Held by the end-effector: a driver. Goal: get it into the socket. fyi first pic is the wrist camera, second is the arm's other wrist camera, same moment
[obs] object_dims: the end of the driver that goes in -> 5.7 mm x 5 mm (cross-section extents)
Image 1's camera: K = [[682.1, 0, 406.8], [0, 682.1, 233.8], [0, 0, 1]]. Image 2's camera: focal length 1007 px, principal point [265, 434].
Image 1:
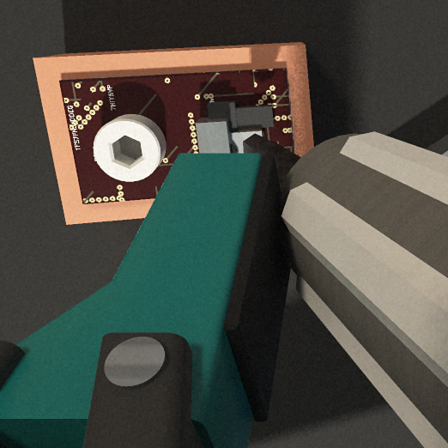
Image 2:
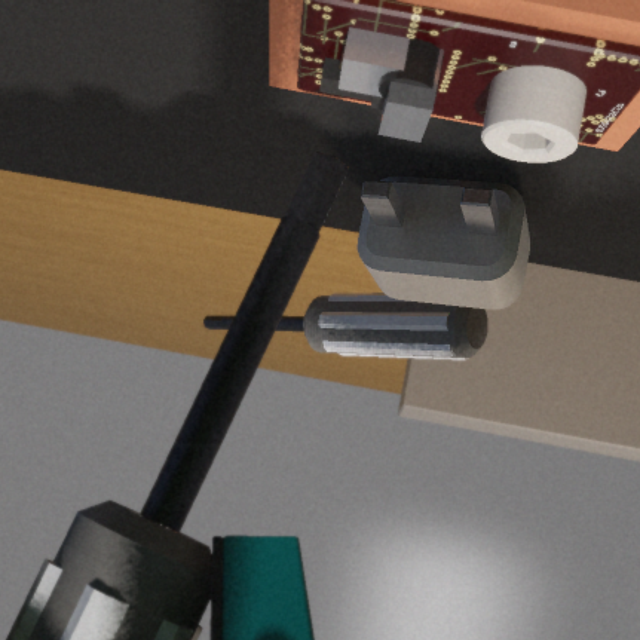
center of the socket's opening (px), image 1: [126, 150]
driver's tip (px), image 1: [255, 147]
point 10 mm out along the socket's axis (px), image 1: [115, 160]
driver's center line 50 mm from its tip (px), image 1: [337, 203]
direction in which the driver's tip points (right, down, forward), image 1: [-0.41, -0.26, 0.87]
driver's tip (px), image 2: [331, 162]
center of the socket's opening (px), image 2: [528, 144]
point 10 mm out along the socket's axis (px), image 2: [515, 214]
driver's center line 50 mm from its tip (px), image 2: [171, 497]
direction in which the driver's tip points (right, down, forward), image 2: [0.42, -0.90, 0.10]
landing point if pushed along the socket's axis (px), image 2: [342, 109]
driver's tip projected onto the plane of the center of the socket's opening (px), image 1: [256, 141]

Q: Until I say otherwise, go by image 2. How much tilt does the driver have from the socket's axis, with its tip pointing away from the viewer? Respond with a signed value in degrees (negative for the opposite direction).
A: 1

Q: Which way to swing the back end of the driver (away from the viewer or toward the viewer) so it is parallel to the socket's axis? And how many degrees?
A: away, 1°

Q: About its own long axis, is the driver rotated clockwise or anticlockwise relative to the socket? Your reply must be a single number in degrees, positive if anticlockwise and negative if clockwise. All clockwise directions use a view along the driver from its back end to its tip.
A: -2

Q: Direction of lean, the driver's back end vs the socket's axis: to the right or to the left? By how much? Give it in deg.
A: left, 14°
